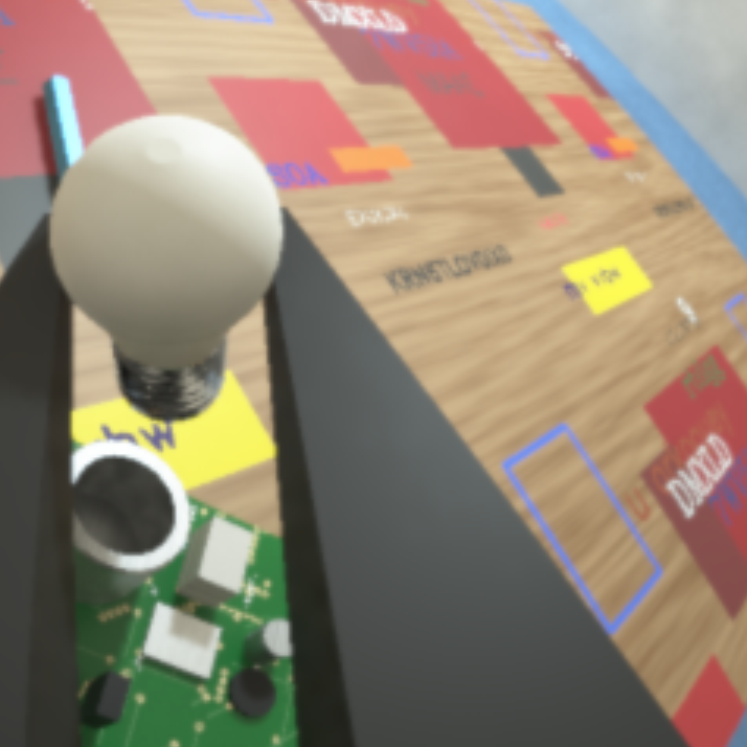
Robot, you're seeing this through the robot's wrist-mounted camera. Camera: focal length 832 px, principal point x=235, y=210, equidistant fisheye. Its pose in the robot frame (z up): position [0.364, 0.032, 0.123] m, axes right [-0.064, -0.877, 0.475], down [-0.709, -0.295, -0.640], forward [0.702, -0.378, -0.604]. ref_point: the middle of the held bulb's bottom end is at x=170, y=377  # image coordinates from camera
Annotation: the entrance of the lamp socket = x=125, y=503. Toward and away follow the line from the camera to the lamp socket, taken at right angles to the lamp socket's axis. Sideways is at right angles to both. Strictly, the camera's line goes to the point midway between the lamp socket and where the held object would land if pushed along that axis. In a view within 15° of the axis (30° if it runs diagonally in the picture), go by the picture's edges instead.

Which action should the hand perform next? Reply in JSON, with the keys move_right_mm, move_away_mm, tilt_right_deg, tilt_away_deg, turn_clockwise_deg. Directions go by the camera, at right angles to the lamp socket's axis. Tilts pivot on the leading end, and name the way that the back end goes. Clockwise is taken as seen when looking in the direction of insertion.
{"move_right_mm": 6.8, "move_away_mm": -8.8, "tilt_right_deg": 18, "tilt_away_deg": 19, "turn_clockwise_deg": 0}

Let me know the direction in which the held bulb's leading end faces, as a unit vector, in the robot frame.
[0.06, -0.44, -0.90]

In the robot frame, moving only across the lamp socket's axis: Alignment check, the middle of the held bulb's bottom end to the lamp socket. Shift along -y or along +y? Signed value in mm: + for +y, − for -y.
-0.3

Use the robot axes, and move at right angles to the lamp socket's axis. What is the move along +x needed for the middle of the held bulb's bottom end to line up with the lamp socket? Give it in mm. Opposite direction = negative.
-11.1

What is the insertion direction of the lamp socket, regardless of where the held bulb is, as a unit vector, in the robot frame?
[0.00, 0.00, -1.00]
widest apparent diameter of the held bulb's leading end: 106 px
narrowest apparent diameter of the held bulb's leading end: 91 px
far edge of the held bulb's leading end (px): x=198, y=339
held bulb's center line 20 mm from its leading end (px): x=167, y=284
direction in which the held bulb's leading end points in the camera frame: [-0.05, 0.66, 0.75]
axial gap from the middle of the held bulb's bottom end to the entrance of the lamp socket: 15.6 mm
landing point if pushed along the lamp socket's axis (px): x=123, y=432
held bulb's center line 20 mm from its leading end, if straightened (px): x=247, y=285
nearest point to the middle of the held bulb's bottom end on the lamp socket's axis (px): x=175, y=454
